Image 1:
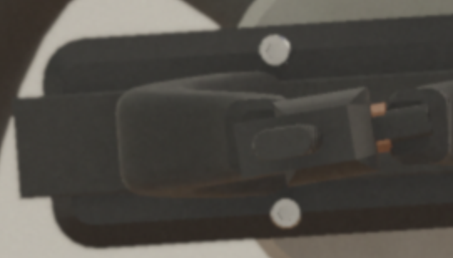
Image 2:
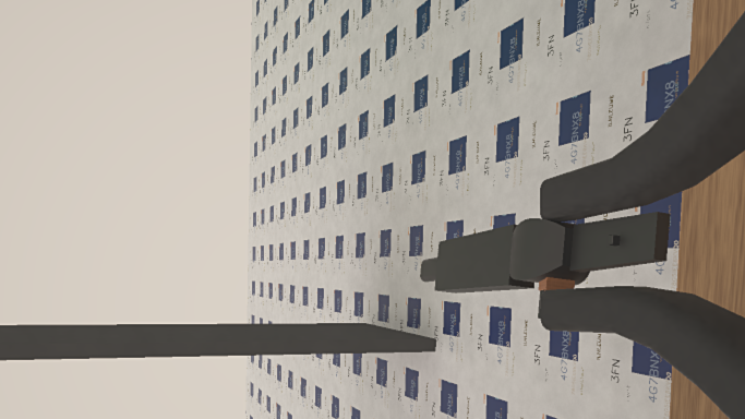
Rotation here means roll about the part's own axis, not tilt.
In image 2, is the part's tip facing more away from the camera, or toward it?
away
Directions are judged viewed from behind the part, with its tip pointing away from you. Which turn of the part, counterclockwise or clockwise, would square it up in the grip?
counterclockwise
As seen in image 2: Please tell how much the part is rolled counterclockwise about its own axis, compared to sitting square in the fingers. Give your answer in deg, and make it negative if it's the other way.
-6
